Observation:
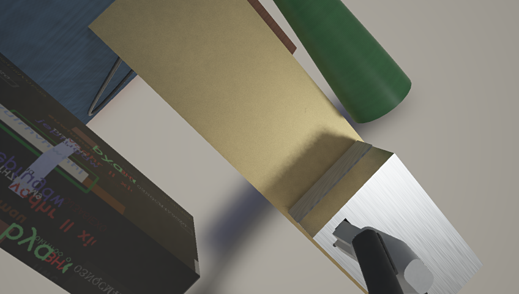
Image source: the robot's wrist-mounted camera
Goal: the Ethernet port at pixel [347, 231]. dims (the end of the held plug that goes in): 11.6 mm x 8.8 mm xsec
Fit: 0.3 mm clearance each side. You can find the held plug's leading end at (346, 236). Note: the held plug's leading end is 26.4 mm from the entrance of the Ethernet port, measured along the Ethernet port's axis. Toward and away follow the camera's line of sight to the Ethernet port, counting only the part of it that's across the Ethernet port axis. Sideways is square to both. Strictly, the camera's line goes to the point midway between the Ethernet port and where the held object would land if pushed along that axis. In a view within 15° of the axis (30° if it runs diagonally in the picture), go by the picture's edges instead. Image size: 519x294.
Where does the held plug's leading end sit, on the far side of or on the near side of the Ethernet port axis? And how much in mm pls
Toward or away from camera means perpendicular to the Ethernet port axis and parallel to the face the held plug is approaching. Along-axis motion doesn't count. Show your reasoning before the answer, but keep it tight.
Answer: Tip at (346, 236), Ethernet port at (347, 231)
Gap along the axis ≈ 26.4 mm
Pushed straight in, it lands at (317, 210)
Its miss has a component of 36.2 px to the near side
Scale that way ≈ 1.85 px/mm
Offset = 36.2 / 1.85 = 19.6 mm
=> 19.6 mm to the near side

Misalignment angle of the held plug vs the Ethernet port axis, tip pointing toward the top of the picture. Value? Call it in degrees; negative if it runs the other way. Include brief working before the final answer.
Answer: Tip at (346, 236)
30 mm back along its center line: (403, 268)
If it were straight, that would be at (398, 281)
The difference has a component of 13.6 px toward the top of the picture
At about 3.42 px/mm, that's 13.6 / 3.42 = 4.0 mm
Its tail end leans asin(4.0 / 30) = 8° that way, so its tip points toward the bottom of the picture
=> -8

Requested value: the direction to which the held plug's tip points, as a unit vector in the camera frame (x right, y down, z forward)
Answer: [-0.31, -0.06, 0.95]

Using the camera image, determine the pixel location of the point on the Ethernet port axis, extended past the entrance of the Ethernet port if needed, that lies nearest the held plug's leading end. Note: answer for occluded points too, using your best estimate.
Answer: (381, 259)
